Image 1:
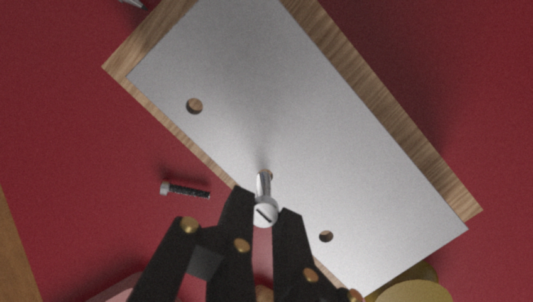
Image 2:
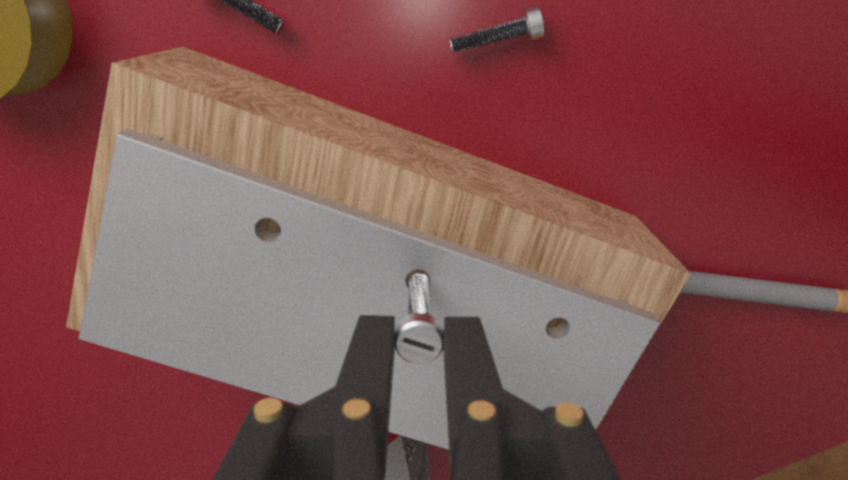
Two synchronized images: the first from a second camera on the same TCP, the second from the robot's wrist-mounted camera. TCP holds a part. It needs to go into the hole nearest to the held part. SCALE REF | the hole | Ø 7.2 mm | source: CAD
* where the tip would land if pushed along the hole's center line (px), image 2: (419, 280)
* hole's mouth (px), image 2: (418, 280)
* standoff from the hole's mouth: 1.1 mm
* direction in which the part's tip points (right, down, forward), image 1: [0.00, -0.38, 0.92]
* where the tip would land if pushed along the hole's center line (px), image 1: (264, 175)
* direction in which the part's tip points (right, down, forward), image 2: [0.00, -0.38, 0.92]
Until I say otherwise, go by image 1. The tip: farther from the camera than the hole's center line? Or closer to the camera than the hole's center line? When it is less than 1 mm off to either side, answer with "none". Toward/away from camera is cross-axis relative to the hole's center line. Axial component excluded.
none
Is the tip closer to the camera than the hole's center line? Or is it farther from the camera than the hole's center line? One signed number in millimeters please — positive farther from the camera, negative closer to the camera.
-0.2
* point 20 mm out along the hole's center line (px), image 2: (417, 317)
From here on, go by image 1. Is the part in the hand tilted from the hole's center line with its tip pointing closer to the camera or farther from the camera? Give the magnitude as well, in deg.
0°
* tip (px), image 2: (419, 282)
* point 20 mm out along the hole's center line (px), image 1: (265, 198)
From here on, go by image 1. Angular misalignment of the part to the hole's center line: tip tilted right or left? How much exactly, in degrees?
0°
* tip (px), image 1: (264, 176)
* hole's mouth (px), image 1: (265, 176)
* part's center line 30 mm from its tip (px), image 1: (263, 213)
